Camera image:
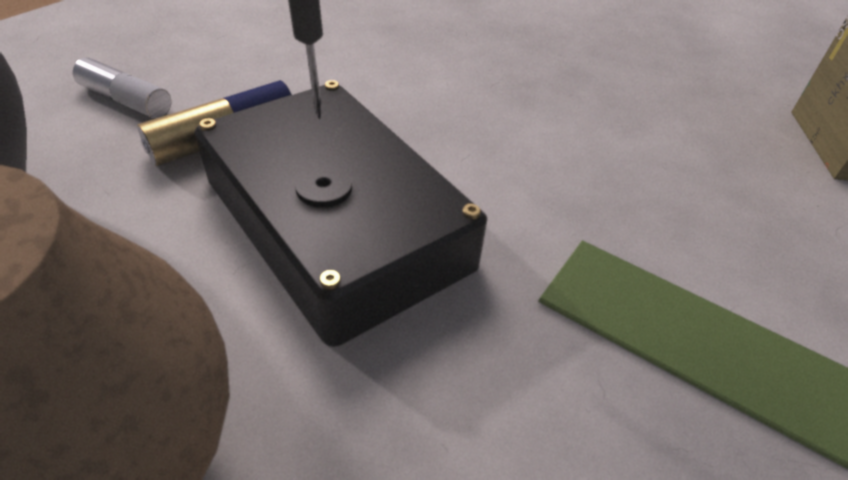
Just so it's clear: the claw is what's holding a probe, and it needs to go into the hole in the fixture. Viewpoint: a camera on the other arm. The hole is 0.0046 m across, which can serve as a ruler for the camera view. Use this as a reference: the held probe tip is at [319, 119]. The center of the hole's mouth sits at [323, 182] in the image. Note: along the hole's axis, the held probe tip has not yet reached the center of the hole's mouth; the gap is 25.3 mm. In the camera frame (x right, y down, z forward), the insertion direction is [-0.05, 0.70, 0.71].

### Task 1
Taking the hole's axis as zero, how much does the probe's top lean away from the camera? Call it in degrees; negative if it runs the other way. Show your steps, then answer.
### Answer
If it were straight, the probe would be seen about 56° from end-on
It's seen about 50° from end-on
Its top leans 56 - 50 = 6° closer to the camera, so its lower end points farther from the camera
=> -6

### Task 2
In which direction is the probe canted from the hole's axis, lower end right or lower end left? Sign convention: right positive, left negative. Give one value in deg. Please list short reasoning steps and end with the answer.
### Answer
Lower end at [319, 119]
30 mm back along its center line: [308, 34]
If it were straight, that would be at [310, 27]
The difference has a component of 3.1 px left
At about 3.67 px/mm, that's 3.1 / 3.67 = 0.8 mm
Its top leans asin(0.8 / 30) = 2° that way, so its lower end points right
=> 2
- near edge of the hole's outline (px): [323, 186]
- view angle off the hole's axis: 50°
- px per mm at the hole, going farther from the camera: 1.9
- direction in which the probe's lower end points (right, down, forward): [-0.04, 0.61, 0.79]
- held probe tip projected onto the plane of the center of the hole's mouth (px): [325, 181]
